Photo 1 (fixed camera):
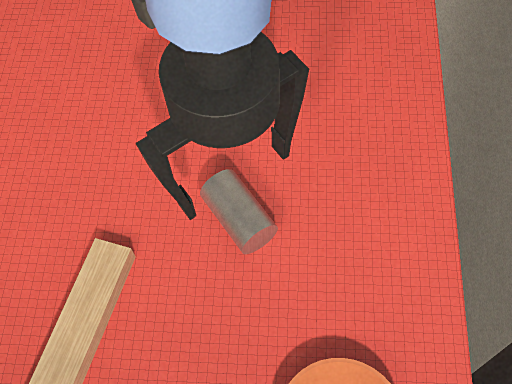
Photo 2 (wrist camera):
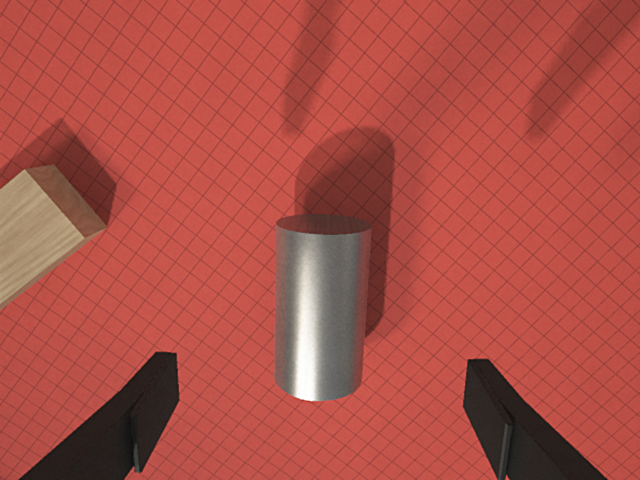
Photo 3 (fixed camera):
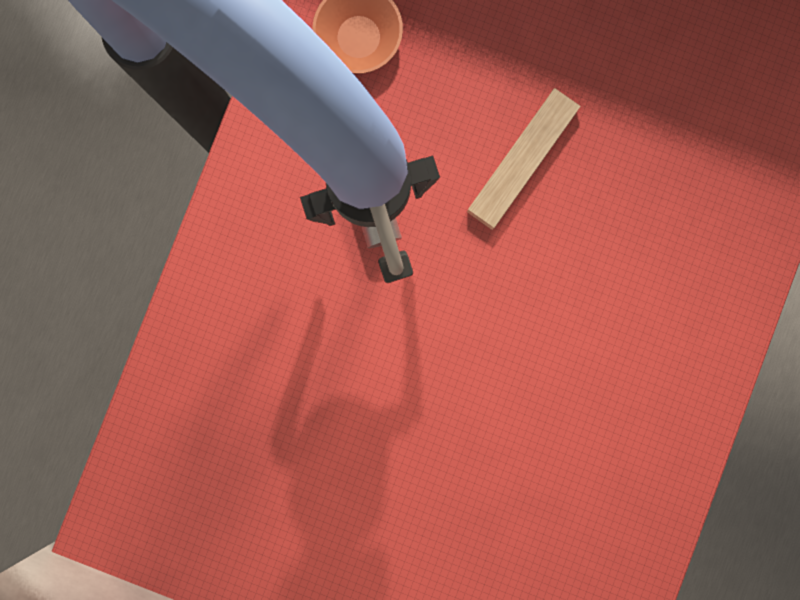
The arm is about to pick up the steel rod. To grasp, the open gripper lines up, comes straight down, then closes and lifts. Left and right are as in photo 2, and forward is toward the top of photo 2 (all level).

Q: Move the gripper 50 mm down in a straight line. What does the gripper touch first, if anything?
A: Nothing
